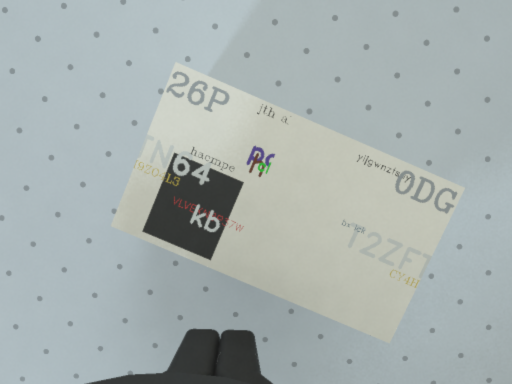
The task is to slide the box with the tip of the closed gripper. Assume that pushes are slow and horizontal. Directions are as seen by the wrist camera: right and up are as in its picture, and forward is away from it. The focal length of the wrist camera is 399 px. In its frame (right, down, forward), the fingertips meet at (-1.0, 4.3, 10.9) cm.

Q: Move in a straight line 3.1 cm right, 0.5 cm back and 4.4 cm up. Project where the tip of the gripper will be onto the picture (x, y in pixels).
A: (336, 191)

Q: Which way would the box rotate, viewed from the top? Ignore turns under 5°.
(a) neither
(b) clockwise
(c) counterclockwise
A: c
